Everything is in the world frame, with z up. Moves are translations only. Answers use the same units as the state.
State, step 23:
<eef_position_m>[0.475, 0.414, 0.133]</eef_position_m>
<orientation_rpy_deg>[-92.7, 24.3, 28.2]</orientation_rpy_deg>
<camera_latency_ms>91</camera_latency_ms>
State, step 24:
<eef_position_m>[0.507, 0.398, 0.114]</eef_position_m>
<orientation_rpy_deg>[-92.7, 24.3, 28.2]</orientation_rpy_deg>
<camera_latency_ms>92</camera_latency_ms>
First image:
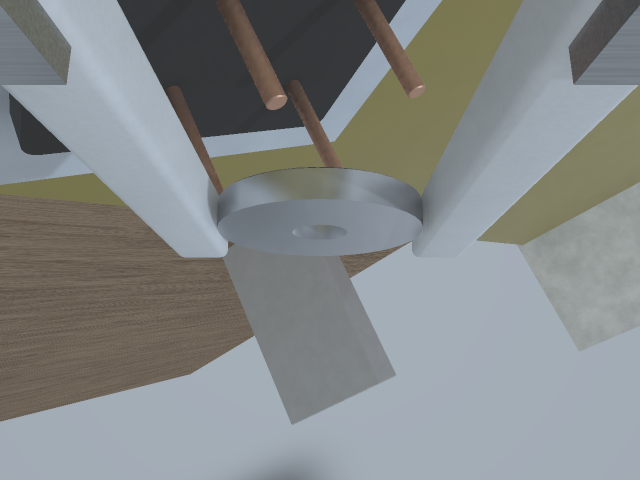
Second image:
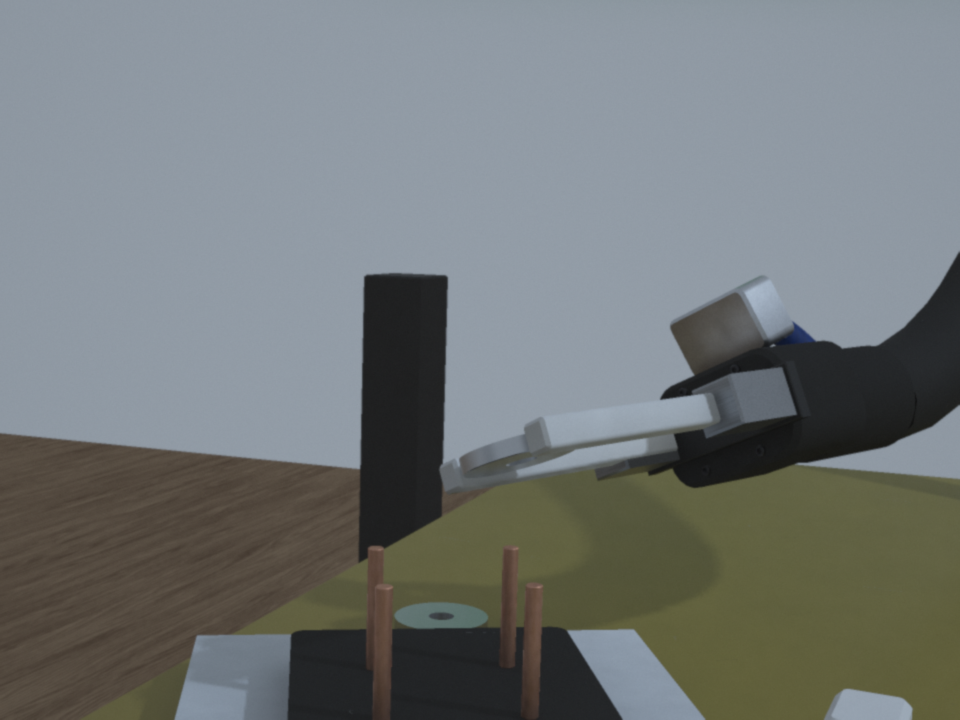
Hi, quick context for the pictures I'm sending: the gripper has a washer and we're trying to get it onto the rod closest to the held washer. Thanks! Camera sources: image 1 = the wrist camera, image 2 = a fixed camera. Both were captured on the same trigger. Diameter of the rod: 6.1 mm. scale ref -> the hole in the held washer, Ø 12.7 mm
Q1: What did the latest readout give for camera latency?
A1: 92 ms
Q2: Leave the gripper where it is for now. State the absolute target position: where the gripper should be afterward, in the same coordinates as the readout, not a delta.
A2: [0.507, 0.398, 0.114]
